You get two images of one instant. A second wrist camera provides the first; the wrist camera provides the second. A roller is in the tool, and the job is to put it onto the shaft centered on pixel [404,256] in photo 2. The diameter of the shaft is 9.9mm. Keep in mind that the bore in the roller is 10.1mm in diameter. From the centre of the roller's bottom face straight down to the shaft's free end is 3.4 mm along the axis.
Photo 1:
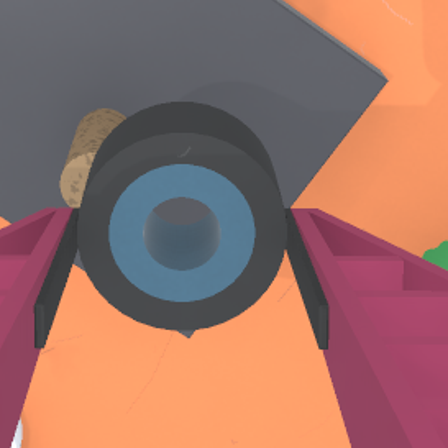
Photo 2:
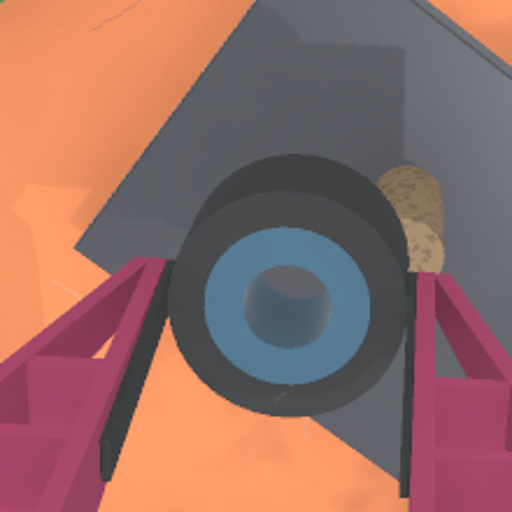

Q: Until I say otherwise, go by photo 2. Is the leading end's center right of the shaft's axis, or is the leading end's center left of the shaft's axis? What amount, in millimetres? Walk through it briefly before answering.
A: Leading end at (298, 260), shaft at (404, 256)
Gap along the axis ≈ 3.4 mm
Pushed straight on, it lands at (300, 251)
Its miss has a component of 103.2 px left
Scale that way ≈ 7.99 px/mm
Offset = 103.2 / 7.99 = 12.9 mm
So: 12.9 mm left

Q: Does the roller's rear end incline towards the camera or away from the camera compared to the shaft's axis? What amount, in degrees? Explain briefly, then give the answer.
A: Leading end at (298, 260)
10 mm back along its center line: (292, 286)
If it were straight, that would be at (292, 285)
The difference has a component of 0.2 px away from the camera
At about 8.03 px/mm, that's 0.2 / 8.03 = 0.0 mm
Its rear end leans asin(0.0 / 10) = 0° that way
So: 0°
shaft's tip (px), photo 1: (93, 184)
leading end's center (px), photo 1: (182, 192)
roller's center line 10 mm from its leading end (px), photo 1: (182, 215)
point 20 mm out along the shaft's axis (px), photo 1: (82, 232)
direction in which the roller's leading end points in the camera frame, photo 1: [0.00, -0.27, 0.96]
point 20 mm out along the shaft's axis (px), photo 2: (401, 309)
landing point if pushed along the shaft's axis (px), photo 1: (182, 184)

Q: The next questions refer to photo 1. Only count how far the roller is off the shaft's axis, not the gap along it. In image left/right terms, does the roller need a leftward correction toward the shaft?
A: Yes
